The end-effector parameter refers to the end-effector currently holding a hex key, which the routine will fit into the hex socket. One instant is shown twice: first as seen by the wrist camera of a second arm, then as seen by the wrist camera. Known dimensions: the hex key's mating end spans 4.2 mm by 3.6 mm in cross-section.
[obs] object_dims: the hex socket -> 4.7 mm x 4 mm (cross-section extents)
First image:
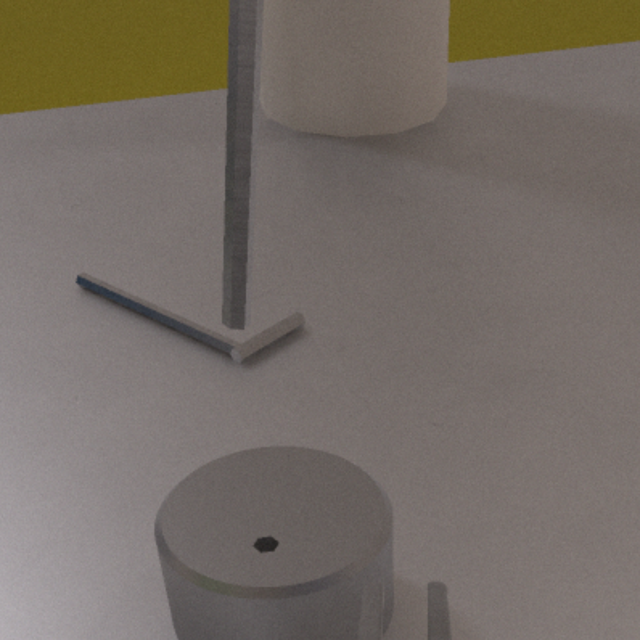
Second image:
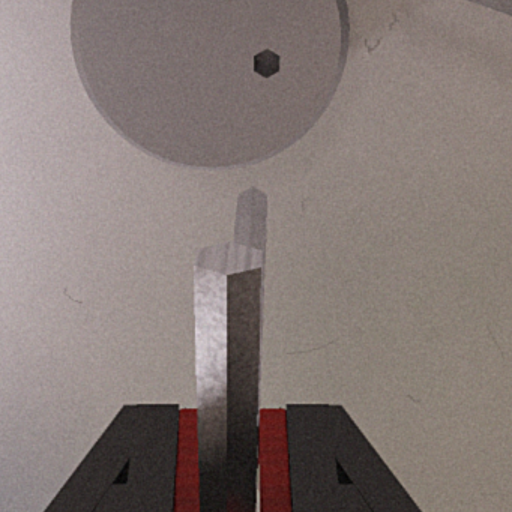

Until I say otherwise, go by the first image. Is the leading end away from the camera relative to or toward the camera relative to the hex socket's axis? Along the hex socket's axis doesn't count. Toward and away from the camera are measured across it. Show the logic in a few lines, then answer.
The first image: leading end at (236, 325), hex socket at (266, 544)
The second image: leading end at (252, 201), hex socket at (266, 63)
Let g be the gap along the axis, d the offset away from the first image's camera, and s the offset to the right in the first image
s ≈ -0.7 mm
In the first image it looks 32.7 mm out along the axis: 0.76 g + 0.65 d = 32.7
In the second image it looks -2.8 mm across the axis (right is positive): -0.99 d + 0.14 s = -2.8
Solving: g = 40.7 mm, d = 2.7 mm
Answer: Away
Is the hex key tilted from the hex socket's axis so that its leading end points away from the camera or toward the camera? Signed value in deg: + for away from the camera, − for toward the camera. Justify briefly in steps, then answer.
If it were straight, the hex key would be seen about 61° from end-on
It's seen about 64° from end-on
Its tail end leans 64 - 61 = 3° away from the camera, so its leading end points toward the camera
Answer: -3
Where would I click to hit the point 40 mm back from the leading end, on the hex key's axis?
(245, 25)
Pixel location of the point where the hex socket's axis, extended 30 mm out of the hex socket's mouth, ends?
(248, 395)
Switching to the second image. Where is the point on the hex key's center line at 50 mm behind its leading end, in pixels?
(235, 445)
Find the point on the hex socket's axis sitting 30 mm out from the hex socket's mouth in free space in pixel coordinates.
(272, 156)
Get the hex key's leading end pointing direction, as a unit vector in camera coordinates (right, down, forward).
[0.04, -0.59, 0.80]
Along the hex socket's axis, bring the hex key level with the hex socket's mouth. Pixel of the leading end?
(248, 67)
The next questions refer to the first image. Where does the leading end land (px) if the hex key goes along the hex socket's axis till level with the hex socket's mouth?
(261, 534)
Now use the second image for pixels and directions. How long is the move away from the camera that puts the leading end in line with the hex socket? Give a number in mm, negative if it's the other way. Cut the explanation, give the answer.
-0.3
